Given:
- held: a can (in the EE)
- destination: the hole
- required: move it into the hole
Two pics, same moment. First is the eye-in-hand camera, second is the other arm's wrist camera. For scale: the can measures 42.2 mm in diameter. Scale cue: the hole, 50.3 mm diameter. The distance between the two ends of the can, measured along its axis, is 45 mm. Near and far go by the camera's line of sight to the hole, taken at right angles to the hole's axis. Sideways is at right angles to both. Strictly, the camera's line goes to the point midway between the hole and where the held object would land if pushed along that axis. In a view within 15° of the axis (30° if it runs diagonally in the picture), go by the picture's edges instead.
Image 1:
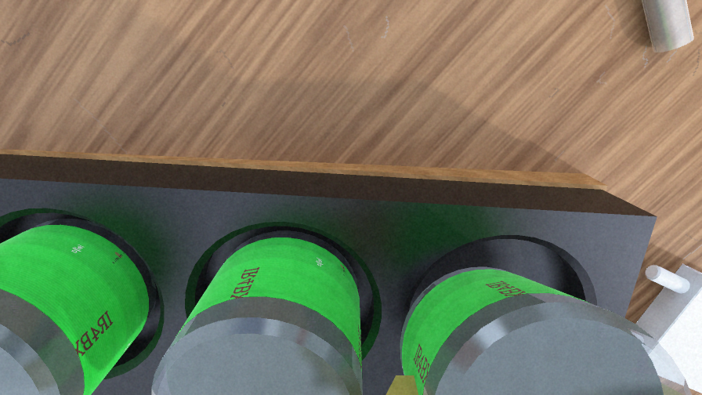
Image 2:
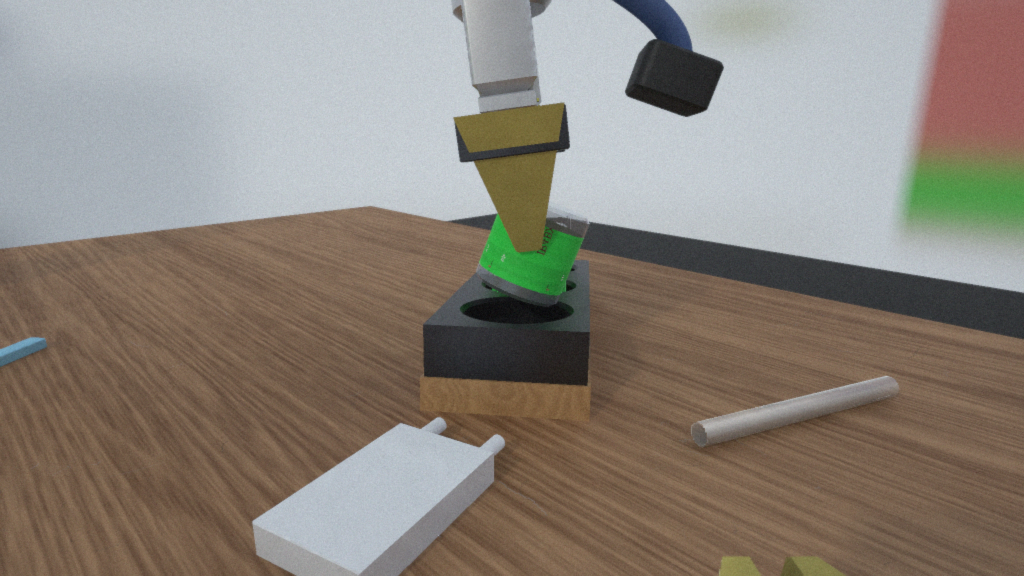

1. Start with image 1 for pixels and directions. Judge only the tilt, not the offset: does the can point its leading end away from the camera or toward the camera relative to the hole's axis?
away

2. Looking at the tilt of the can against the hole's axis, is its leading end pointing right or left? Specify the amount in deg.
left, 9°
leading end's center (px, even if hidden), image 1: (479, 346)
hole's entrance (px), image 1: (498, 324)
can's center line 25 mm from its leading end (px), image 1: (518, 388)
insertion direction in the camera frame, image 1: [0.00, -0.31, 0.95]
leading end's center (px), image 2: (515, 289)
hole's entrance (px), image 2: (516, 308)
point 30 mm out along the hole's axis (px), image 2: (517, 246)
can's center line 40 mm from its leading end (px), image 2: (545, 212)
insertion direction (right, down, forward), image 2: [-0.01, 0.98, 0.21]
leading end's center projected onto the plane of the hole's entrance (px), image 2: (515, 305)
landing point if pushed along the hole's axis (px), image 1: (471, 328)

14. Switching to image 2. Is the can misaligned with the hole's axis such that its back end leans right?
yes
